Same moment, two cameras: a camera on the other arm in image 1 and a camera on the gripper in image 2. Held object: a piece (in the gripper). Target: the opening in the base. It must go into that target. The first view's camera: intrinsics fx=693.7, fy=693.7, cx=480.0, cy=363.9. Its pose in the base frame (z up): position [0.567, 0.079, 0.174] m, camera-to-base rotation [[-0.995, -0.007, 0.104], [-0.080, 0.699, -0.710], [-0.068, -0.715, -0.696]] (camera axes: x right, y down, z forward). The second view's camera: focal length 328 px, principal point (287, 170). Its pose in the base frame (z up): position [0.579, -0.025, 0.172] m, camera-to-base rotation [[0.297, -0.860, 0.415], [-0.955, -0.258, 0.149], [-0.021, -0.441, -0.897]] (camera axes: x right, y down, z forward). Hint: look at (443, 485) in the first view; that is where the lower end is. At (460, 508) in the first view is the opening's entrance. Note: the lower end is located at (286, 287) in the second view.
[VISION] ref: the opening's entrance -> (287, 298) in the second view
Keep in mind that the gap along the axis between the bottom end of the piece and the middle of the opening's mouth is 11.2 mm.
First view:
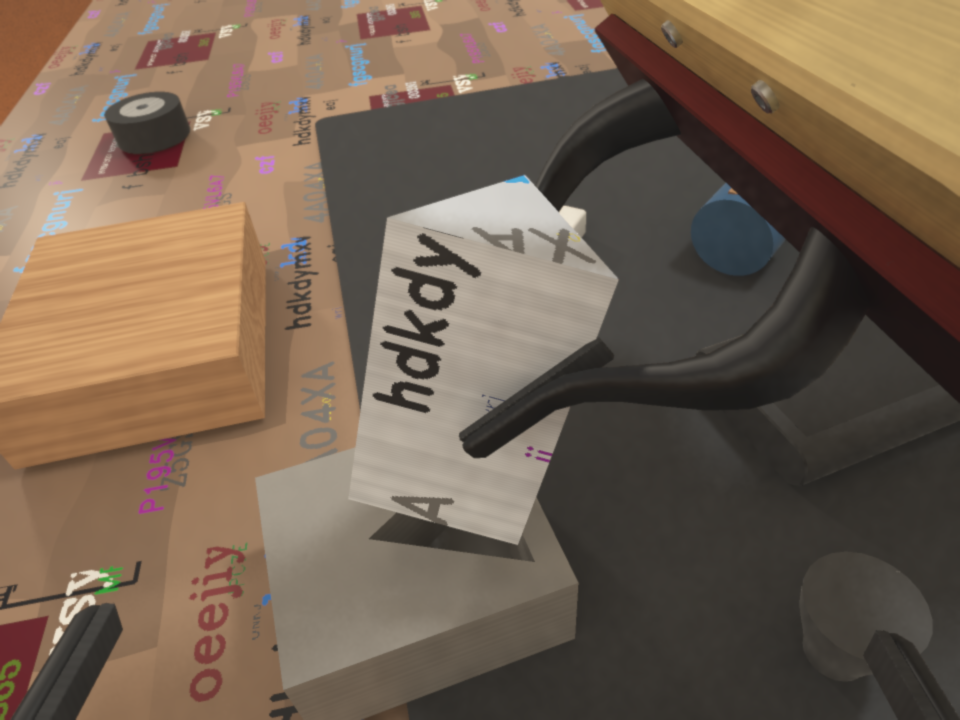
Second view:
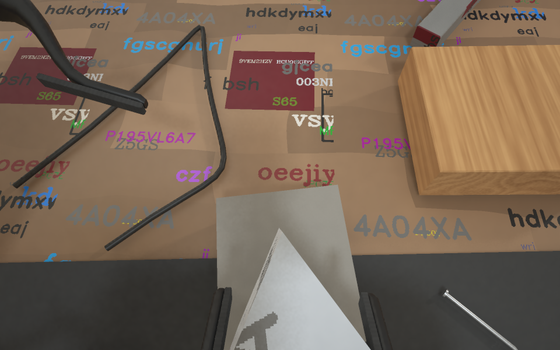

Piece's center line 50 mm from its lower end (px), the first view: (487, 311)
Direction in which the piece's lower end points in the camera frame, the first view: [-0.20, 0.78, 0.59]
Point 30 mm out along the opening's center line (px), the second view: (285, 290)
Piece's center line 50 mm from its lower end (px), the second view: (293, 328)
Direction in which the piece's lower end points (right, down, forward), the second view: [-0.03, 0.16, 0.99]
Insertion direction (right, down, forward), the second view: [0.02, 0.44, 0.90]
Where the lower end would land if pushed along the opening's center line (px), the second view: (286, 290)
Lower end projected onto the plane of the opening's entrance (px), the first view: (447, 512)

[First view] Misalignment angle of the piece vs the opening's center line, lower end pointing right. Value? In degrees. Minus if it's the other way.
-17

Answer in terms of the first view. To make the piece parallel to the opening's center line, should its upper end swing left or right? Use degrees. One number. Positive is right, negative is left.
-17

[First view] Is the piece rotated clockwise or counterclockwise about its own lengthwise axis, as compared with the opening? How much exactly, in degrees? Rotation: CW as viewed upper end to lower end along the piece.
Counterclockwise, 1 degree

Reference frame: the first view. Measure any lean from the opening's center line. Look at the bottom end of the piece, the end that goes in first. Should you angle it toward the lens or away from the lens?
away
